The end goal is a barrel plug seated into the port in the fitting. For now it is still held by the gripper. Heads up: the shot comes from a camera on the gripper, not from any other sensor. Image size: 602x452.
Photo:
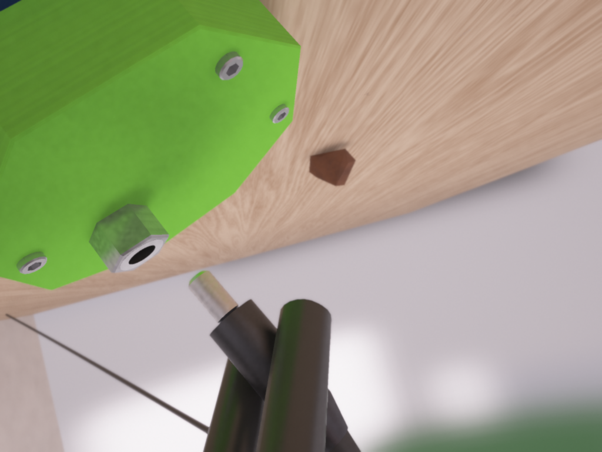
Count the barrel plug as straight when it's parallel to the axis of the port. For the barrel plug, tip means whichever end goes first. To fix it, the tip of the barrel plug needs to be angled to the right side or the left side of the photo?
It needs to be angled to the right side.
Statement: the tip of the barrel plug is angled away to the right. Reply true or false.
false
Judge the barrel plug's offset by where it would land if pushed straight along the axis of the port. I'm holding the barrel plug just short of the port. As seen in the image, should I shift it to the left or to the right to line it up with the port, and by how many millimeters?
To the left, 5.8 mm
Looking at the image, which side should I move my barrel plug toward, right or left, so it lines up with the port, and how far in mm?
Left, 5.8 mm
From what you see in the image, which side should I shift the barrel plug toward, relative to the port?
The left
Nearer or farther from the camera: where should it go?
nearer
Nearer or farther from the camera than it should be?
farther
